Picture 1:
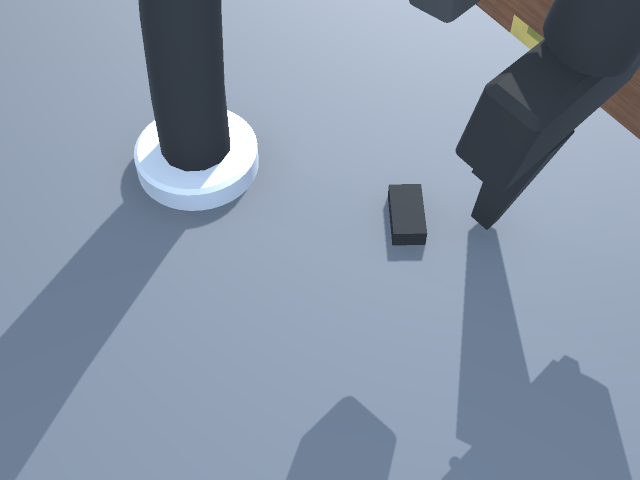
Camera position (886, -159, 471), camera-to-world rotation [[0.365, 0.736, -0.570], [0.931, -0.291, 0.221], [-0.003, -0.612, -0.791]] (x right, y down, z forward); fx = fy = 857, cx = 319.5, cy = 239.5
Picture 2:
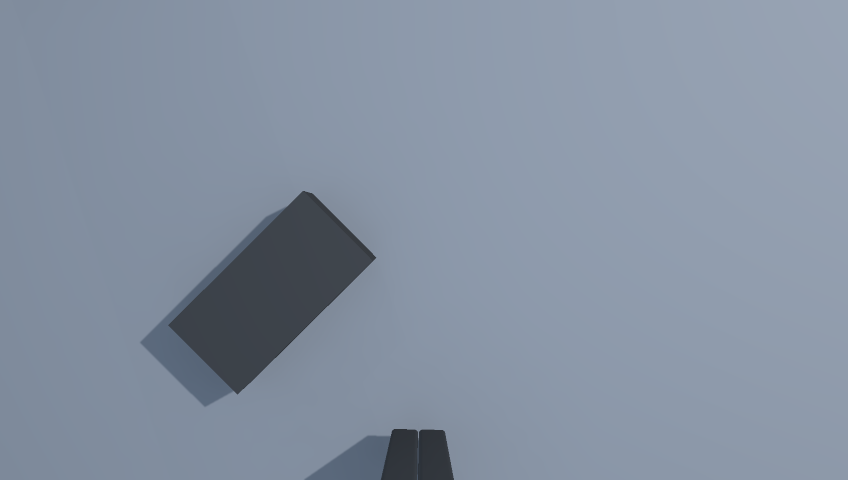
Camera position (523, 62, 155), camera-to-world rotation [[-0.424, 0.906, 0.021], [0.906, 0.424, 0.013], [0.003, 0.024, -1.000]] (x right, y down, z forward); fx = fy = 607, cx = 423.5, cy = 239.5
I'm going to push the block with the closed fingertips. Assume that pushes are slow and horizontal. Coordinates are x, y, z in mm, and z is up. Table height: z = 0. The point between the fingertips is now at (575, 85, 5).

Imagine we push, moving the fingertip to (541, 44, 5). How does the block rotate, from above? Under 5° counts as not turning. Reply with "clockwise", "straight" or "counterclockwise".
counterclockwise

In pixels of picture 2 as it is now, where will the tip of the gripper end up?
(323, 261)

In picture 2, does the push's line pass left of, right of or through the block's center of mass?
Right of it
